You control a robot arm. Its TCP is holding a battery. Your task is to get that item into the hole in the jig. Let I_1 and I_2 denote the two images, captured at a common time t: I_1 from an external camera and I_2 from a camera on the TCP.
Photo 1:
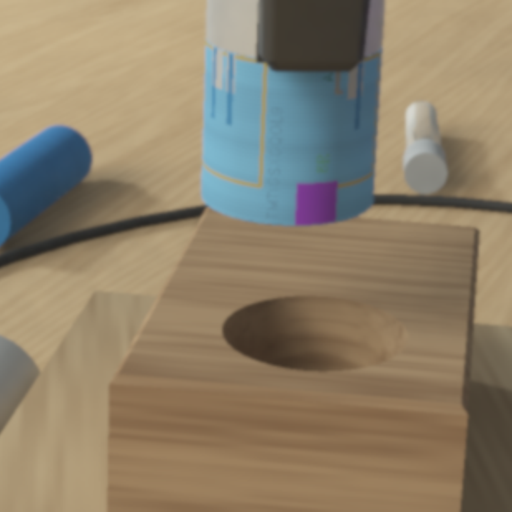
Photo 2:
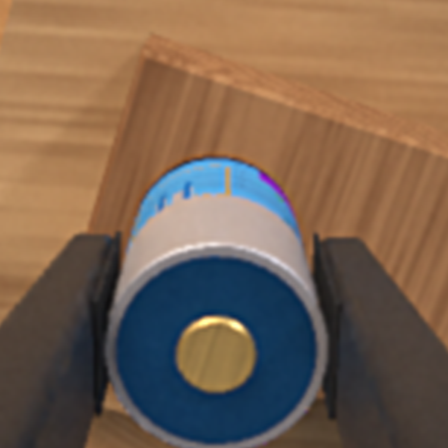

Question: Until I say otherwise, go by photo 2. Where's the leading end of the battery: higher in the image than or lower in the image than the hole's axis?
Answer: higher
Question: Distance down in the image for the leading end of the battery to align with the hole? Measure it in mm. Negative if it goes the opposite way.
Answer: 5.3
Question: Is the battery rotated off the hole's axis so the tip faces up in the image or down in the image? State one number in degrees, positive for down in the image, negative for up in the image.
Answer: 0
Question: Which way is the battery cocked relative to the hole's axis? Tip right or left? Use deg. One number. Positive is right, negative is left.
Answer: 0
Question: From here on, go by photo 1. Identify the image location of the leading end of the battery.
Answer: [287, 198]
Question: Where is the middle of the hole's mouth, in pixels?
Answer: [315, 331]
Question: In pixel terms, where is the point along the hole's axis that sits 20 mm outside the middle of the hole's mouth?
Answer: [321, 210]
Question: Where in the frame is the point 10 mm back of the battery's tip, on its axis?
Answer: [290, 135]
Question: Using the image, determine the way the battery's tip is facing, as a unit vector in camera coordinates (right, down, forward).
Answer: [-0.06, 0.96, 0.27]
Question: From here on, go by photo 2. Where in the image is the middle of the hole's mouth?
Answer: [215, 236]
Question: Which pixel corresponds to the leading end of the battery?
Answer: [215, 239]
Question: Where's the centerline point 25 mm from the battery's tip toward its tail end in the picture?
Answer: [216, 287]
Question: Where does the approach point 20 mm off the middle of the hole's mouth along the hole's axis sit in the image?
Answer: [214, 268]
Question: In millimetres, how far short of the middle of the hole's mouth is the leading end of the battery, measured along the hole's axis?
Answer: 21.9 mm
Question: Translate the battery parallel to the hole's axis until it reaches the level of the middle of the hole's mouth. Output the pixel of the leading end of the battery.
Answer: [216, 207]
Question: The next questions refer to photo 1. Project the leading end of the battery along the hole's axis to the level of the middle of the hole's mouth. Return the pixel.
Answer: [281, 332]
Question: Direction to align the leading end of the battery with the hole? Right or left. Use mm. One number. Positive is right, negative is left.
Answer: 5.3
